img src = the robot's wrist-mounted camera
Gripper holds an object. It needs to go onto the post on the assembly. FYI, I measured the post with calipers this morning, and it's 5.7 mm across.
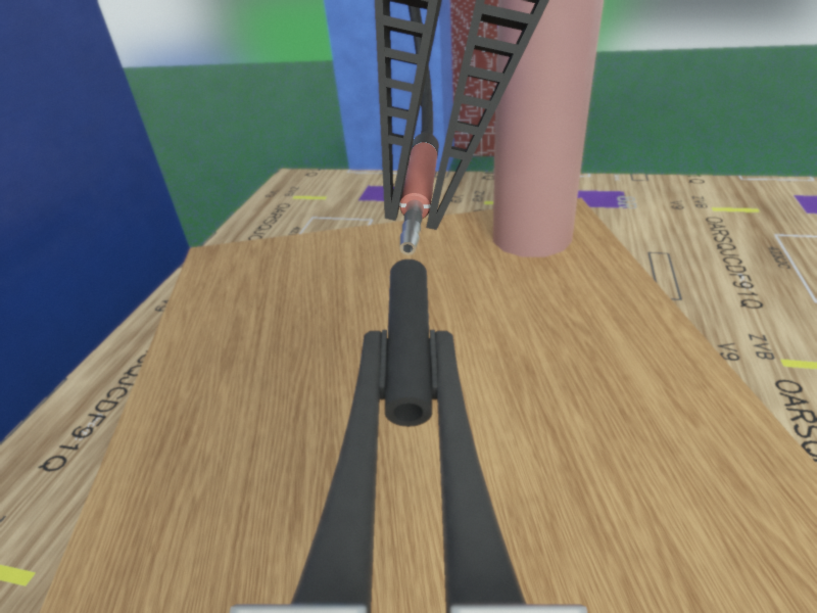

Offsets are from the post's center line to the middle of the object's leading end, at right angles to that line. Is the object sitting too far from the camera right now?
Yes
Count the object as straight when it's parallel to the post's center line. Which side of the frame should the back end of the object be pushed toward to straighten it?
Left
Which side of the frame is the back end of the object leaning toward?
Right
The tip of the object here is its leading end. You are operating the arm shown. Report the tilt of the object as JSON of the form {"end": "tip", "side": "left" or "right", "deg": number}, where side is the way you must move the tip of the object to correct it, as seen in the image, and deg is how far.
{"end": "tip", "side": "right", "deg": 6}
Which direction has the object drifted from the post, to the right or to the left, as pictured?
It has drifted to the right.
